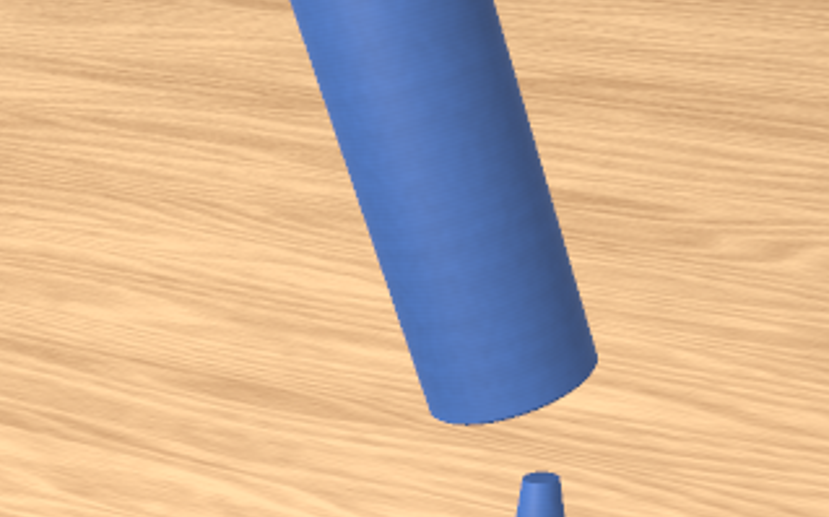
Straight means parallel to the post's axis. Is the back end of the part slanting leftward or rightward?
It slants leftward.
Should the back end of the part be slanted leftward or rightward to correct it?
It should be slanted rightward.
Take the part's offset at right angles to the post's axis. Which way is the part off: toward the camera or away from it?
Away from the camera, 4.6 mm.
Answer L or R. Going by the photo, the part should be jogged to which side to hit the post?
R
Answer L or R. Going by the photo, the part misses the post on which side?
L
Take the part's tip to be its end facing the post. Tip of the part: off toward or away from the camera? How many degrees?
Away, 8°
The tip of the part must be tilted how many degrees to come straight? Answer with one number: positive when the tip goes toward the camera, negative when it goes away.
+8°
